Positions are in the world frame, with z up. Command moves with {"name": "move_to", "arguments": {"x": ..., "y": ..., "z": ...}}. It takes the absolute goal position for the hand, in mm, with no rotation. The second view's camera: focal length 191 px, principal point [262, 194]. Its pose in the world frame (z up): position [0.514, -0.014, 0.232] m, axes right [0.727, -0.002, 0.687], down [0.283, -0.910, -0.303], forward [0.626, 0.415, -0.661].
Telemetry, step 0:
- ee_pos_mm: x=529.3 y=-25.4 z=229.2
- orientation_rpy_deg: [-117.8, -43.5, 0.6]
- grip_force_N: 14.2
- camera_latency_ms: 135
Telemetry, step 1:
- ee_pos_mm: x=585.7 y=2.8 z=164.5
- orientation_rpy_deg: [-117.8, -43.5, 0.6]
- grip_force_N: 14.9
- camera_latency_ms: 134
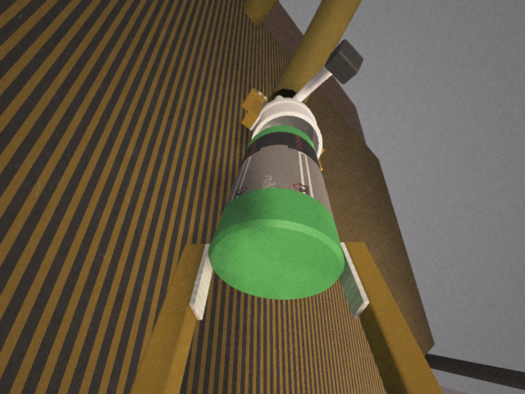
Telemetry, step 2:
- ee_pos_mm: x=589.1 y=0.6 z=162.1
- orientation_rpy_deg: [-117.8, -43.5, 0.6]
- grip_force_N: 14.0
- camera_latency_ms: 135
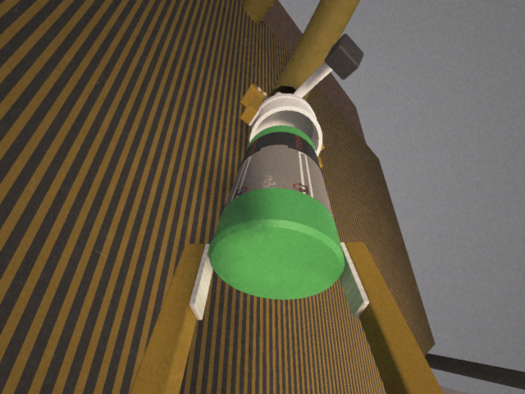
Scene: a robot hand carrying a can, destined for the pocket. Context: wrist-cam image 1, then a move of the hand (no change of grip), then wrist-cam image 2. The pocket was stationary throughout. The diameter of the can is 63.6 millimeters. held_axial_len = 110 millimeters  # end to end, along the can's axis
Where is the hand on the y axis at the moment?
0.6
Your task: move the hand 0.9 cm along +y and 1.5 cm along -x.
{"name": "move_to", "arguments": {"x": 574.1, "y": 9.6, "z": 162.1}}
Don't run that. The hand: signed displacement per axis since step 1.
x=3.4 y=-2.2 z=-2.4
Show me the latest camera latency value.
135 ms
